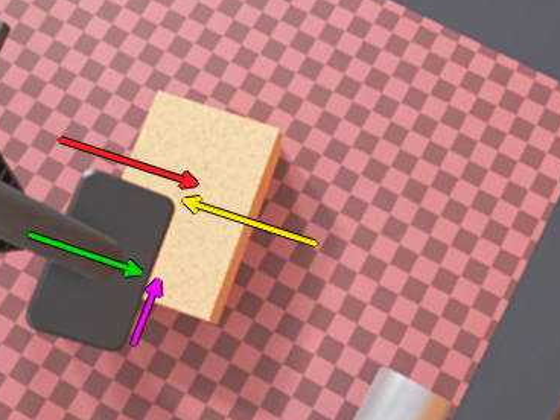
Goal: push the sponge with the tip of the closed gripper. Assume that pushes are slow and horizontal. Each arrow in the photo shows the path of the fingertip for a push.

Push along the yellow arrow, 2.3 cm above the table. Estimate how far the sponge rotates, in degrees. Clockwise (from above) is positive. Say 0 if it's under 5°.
0
